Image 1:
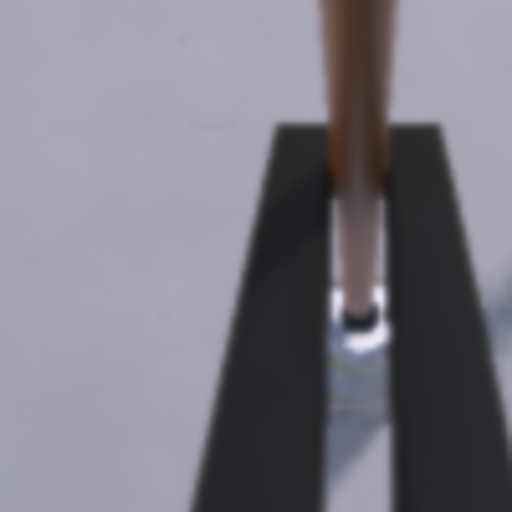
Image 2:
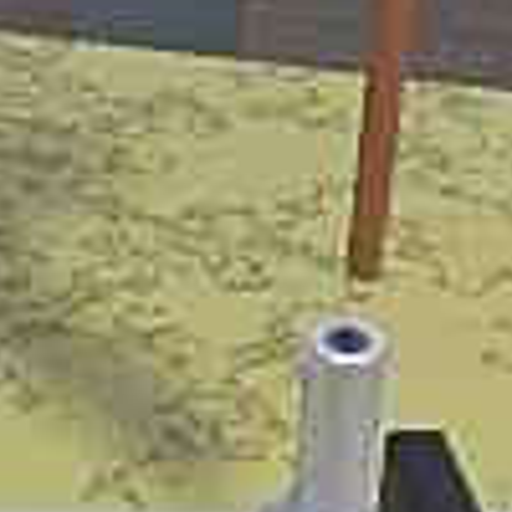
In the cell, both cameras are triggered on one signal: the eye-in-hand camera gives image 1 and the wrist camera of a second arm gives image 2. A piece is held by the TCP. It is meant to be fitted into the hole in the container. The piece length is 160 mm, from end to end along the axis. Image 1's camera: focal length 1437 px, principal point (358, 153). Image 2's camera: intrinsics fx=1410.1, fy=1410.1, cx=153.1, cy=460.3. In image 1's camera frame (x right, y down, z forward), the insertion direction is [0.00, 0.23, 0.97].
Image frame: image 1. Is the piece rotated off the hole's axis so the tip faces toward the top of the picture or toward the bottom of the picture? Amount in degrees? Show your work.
Tip at (358, 299)
50 mm back along its center line: (358, 248)
If it were straight, that would be at (358, 248)
The difference has a component of 0.0 px toward the top of the picture
At about 7.44 px/mm, that's 0.0 / 7.44 = 0.0 mm
Its tail end leans asin(0.0 / 50) = 0° that way
Answer: 0°
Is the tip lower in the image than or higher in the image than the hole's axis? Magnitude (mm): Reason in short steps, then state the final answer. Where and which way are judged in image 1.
Tip at (358, 299), hole at (360, 315)
Gap along the axis ≈ 12.1 mm
Pushed straight in, it lands at (358, 308)
Its miss has a component of 6.8 px toward the top of the picture
Scale that way ≈ 5.71 px/mm
Offset = 6.8 / 5.71 = 1.2 mm
Answer: Higher, 1.2 mm
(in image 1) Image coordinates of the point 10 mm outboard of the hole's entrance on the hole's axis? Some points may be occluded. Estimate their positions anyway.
(360, 307)
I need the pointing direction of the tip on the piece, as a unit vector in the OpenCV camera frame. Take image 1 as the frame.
[0.00, 0.23, 0.97]
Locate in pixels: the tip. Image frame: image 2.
(363, 273)
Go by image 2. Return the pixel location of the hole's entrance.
(347, 340)
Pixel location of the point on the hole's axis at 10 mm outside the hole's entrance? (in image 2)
(353, 283)
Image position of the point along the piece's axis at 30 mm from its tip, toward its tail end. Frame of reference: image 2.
(384, 80)
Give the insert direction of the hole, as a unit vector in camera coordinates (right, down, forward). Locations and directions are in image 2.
[-0.01, 0.81, 0.59]
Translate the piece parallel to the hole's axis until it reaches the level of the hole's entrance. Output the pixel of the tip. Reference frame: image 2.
(355, 342)
